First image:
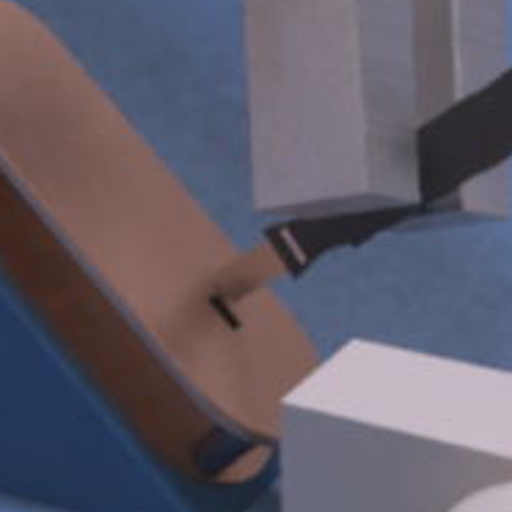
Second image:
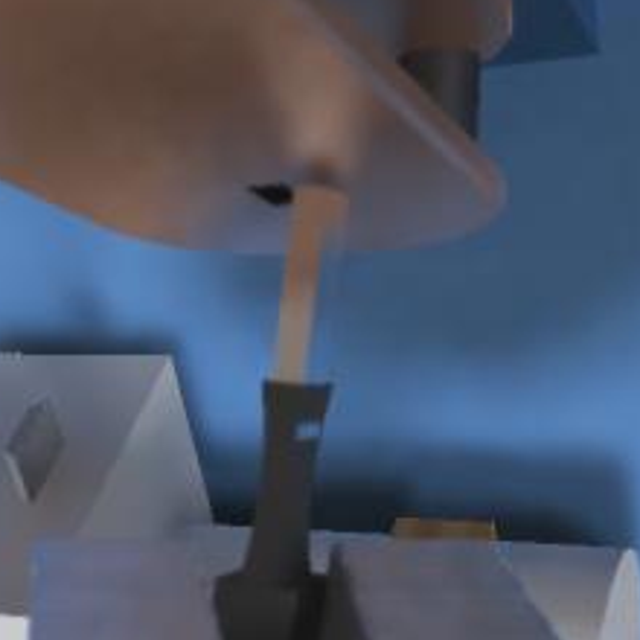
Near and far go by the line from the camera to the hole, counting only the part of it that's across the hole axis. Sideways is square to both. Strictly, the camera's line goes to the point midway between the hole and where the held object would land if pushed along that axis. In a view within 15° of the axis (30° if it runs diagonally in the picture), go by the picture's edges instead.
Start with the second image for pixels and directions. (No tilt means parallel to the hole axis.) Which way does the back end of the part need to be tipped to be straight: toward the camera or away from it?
The back end needs to be tipped toward the camera.
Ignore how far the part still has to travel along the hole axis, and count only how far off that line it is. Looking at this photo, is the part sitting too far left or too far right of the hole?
It's sitting too far right.
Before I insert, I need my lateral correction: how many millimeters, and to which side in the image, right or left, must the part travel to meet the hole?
2.4 mm, left
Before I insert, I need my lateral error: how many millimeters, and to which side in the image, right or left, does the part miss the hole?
2.4 mm, right
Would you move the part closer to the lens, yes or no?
No
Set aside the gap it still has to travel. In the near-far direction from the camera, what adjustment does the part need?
Move it farther from the camera.
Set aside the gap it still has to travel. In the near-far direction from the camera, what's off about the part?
It's too near the camera.
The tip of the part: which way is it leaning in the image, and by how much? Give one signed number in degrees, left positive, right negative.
-4°
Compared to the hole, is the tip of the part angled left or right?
Right.
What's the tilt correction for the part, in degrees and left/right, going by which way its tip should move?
4° left
